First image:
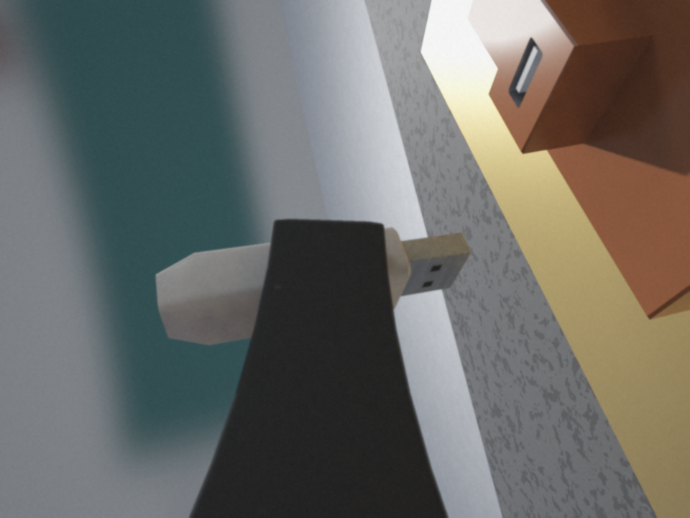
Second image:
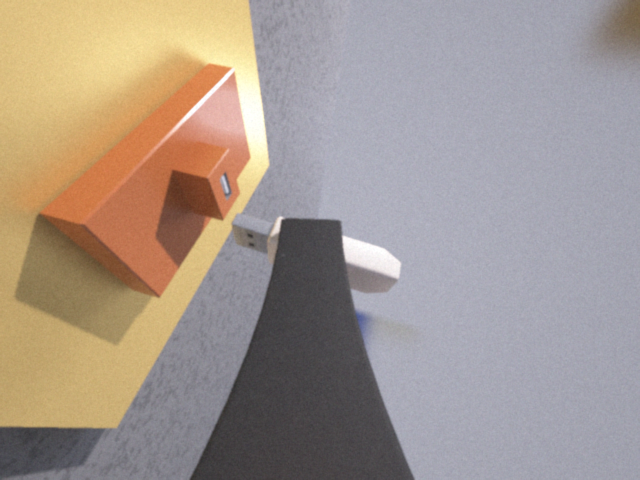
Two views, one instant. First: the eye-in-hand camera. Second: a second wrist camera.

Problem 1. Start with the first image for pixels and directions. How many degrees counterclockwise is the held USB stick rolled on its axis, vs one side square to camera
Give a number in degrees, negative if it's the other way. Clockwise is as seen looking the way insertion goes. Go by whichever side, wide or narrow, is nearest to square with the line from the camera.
30
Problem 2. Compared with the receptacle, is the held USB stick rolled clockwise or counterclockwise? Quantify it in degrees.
counterclockwise, 2°
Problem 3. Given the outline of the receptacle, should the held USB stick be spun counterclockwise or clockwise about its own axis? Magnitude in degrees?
clockwise, 2°
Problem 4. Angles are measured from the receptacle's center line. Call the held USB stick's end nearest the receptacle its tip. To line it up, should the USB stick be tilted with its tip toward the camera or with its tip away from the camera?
Tilt it 4° with its tip toward the camera.
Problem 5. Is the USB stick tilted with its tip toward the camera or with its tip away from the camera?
It's tilted 4° with its tip away from the camera.
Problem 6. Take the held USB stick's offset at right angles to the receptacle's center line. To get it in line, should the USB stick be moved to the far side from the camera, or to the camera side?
To the far side from the camera, 5 mm.
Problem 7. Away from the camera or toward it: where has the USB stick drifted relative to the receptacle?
Toward it
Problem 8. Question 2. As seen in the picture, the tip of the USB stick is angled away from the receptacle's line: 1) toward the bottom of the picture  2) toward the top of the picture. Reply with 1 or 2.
1
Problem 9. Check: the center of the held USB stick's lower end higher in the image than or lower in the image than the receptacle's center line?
lower
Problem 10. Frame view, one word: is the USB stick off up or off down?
down
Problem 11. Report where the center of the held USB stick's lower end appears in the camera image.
(456, 261)
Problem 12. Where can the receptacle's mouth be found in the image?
(524, 74)
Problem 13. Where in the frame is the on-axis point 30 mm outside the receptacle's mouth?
(372, 95)
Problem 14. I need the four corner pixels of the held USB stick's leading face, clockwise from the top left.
(462, 231), (472, 252), (450, 288), (442, 268)
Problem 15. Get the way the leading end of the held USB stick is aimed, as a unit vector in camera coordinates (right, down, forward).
[0.96, -0.14, 0.25]
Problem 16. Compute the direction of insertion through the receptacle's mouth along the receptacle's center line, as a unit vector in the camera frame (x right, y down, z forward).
[0.97, -0.19, 0.17]
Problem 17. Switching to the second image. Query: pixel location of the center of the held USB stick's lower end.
(236, 229)
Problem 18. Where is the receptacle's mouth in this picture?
(226, 186)
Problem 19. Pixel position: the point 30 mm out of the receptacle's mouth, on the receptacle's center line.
(294, 203)
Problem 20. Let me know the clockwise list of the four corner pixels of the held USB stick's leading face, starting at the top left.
(237, 212), (241, 233), (235, 244), (230, 223)
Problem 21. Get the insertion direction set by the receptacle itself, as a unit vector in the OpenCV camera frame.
[-0.96, -0.25, 0.11]
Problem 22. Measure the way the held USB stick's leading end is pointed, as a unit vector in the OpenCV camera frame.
[-0.95, -0.30, 0.03]
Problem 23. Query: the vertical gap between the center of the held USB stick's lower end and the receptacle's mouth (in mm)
21 mm
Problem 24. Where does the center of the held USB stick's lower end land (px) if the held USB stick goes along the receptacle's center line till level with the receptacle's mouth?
(175, 212)
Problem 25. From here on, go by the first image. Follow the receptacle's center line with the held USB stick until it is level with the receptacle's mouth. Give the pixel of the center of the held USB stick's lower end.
(559, 239)
